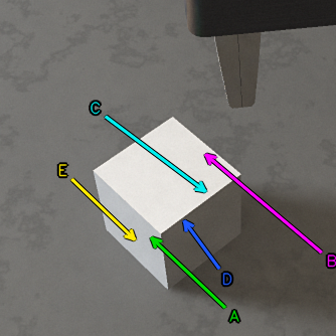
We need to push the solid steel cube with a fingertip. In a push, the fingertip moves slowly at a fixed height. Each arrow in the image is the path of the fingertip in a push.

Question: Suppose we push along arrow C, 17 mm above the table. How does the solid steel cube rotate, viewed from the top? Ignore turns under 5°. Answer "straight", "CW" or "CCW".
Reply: CW
